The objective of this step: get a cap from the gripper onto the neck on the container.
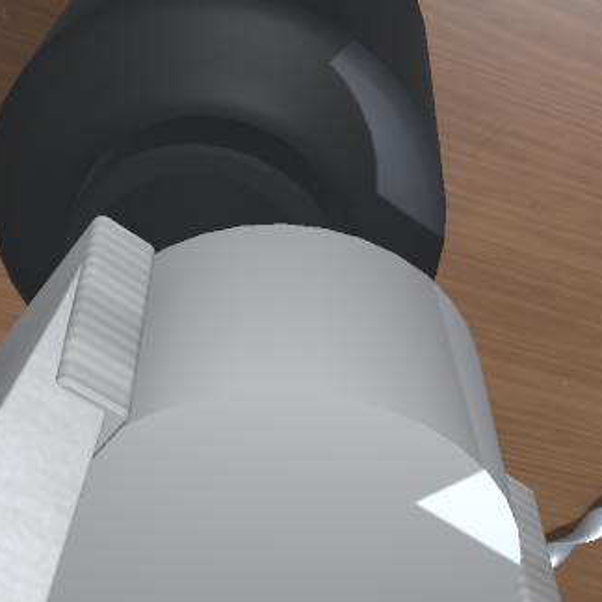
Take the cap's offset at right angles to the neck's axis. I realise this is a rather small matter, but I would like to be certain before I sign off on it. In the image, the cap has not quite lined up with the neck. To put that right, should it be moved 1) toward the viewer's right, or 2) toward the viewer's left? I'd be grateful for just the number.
2

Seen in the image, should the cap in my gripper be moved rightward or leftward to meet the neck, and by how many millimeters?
Leftward, 14 mm

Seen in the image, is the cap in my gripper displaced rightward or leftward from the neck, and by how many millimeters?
Rightward, 14 mm

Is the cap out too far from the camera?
No

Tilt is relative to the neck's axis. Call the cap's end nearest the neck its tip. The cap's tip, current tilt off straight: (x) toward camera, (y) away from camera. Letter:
x

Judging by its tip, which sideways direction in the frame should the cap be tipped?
Right
